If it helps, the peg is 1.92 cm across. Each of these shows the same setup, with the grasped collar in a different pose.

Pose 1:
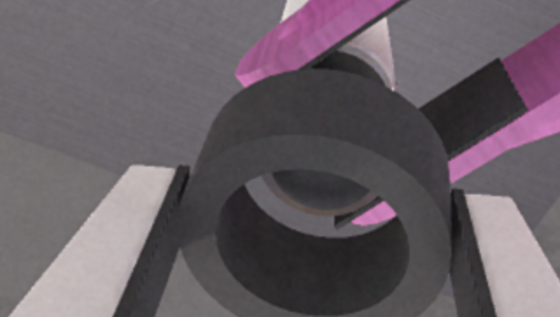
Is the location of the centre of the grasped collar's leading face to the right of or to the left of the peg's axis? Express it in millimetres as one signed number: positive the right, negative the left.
0.1
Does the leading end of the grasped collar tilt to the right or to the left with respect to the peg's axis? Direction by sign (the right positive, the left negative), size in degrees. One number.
4
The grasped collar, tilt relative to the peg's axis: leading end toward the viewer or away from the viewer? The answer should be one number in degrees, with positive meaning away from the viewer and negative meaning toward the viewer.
-13
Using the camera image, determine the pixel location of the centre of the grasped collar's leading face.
(325, 171)

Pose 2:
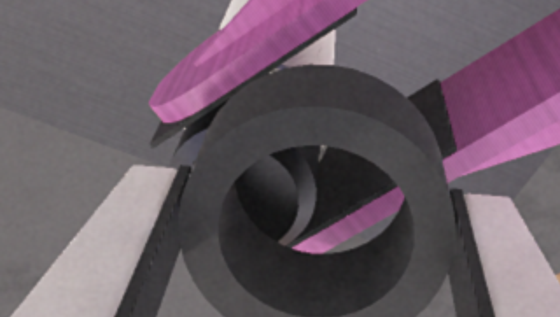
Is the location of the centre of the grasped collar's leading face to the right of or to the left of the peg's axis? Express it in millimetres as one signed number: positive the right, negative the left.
9.5
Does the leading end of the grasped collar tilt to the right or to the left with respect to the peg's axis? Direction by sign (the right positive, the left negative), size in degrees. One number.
0
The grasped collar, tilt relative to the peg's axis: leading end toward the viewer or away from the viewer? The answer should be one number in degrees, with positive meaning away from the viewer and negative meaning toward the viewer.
2
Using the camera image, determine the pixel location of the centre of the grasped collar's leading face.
(320, 178)

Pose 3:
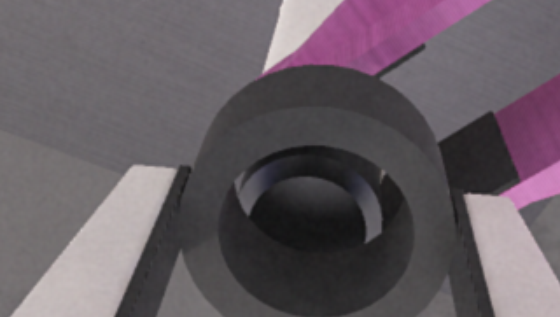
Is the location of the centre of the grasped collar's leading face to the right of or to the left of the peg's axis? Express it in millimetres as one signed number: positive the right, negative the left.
1.1
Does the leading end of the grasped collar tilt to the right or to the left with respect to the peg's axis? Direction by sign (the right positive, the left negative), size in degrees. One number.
0
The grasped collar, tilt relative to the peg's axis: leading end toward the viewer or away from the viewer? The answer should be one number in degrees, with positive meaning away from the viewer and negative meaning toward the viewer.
0
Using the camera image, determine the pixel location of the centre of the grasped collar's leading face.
(320, 178)

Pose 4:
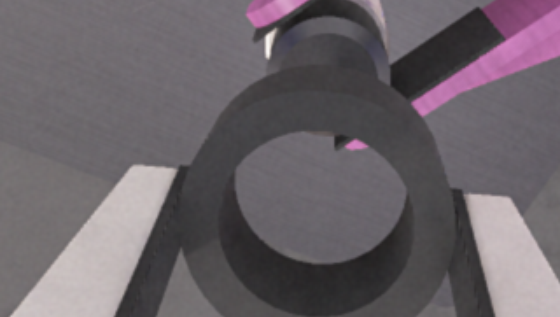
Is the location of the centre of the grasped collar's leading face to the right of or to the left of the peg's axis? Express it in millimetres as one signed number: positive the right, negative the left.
-1.0
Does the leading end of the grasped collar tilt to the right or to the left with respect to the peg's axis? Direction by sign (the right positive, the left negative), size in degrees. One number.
2
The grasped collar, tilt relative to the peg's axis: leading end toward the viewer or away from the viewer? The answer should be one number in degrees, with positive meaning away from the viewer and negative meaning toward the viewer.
4
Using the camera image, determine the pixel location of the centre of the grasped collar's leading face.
(320, 182)

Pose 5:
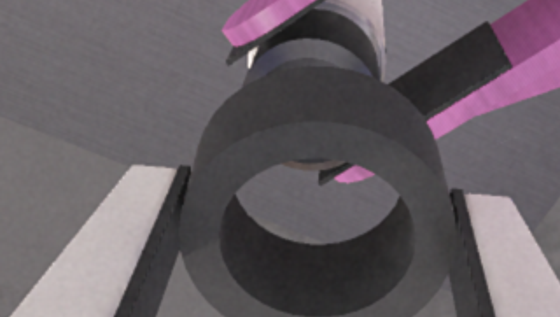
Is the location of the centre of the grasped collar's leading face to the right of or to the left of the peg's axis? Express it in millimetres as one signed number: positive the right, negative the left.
2.3
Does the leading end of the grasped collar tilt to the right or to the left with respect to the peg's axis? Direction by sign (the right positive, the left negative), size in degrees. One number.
-4
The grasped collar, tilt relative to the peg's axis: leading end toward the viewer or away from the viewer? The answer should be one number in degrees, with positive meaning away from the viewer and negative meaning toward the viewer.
-8
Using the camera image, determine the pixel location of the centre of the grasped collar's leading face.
(317, 174)

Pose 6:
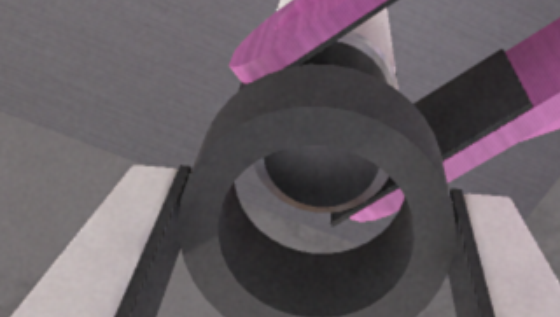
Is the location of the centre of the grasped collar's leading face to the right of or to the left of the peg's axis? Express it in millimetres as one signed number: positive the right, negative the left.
0.0
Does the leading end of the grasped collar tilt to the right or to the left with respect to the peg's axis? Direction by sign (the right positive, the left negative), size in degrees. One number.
0
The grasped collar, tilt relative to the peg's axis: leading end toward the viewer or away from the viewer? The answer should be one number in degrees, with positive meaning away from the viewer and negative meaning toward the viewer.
0
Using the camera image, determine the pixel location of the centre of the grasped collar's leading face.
(320, 178)

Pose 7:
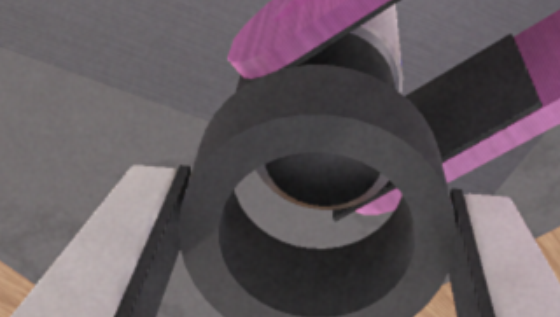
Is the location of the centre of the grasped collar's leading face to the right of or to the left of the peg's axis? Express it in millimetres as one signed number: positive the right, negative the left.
-0.4
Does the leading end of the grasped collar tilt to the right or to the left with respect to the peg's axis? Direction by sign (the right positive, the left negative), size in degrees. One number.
-2
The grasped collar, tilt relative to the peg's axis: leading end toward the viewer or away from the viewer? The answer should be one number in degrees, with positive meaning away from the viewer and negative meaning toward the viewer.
2
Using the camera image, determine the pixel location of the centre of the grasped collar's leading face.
(318, 175)

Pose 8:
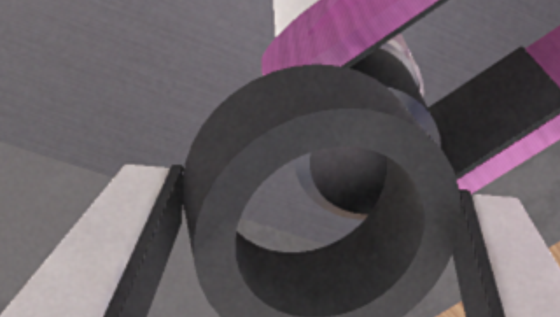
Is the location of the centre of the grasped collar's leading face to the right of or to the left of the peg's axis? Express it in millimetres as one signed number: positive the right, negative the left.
-8.2
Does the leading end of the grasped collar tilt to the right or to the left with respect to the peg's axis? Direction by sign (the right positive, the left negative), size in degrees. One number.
-10
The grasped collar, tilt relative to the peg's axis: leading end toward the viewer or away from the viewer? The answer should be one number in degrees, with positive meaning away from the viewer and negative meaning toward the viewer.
-3
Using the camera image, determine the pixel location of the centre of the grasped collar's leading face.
(304, 177)
